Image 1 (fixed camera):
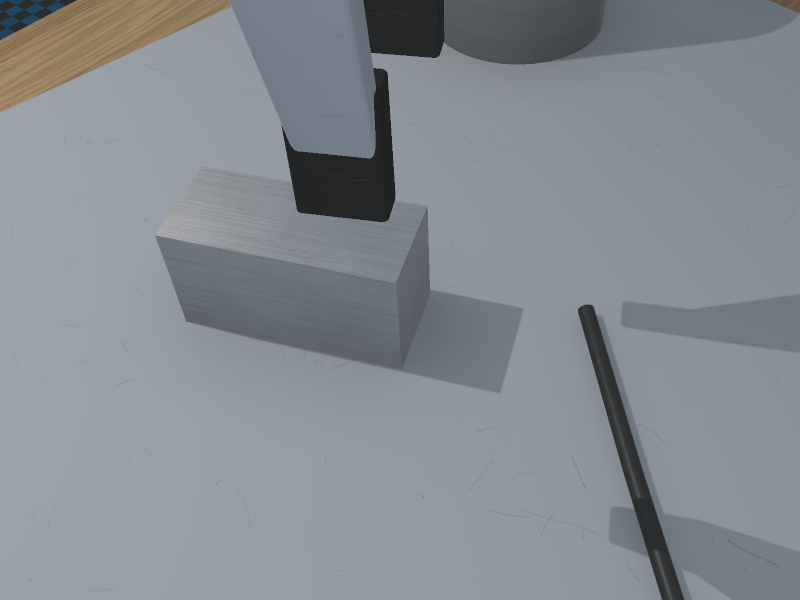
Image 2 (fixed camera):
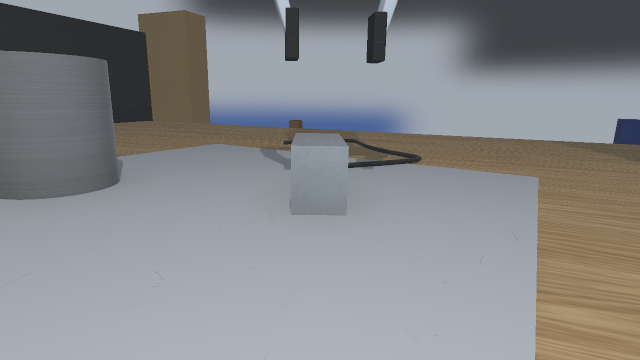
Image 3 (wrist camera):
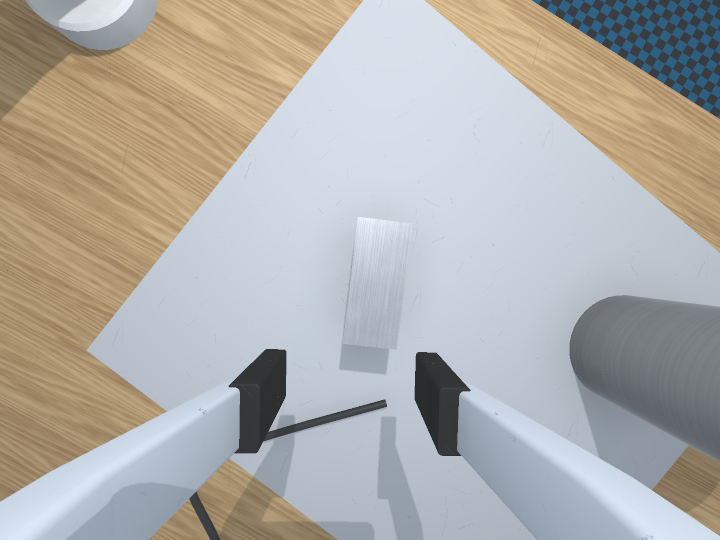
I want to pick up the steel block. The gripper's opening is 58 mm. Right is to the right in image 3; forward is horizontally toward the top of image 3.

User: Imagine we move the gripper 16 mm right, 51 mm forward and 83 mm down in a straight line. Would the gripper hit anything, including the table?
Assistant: No.
